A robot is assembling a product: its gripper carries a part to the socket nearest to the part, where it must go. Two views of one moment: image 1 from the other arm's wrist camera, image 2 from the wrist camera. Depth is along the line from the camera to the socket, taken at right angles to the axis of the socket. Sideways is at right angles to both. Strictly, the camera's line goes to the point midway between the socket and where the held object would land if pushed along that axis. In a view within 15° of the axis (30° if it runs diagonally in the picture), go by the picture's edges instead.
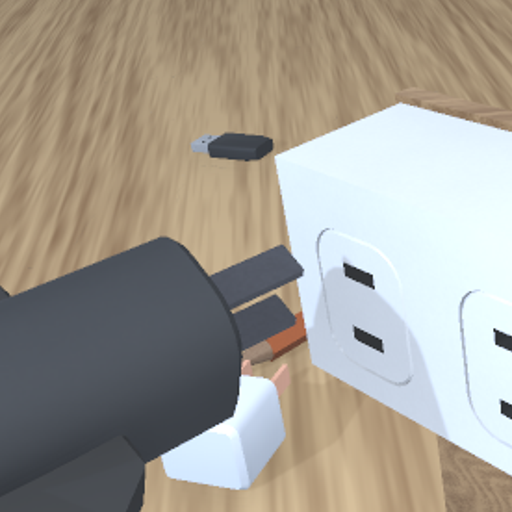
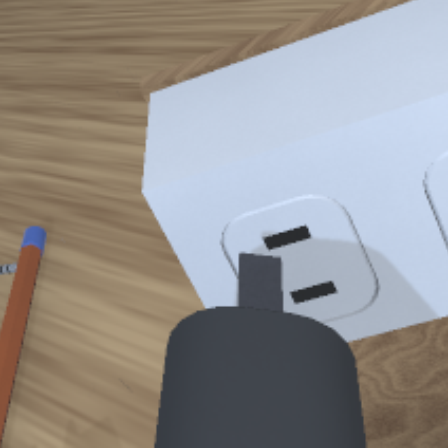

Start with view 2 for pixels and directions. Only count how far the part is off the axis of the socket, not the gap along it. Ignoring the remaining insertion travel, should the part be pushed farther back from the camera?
Yes.
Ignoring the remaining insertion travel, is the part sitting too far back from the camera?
No.
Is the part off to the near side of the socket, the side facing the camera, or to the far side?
near
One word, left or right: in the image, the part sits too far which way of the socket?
left
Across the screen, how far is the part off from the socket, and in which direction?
7 mm to the left
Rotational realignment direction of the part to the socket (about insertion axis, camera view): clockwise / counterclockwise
counterclockwise
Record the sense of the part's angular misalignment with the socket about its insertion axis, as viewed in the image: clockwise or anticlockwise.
clockwise
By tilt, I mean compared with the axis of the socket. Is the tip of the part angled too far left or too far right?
Too far right
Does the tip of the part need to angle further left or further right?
Further left
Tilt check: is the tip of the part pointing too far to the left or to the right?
right
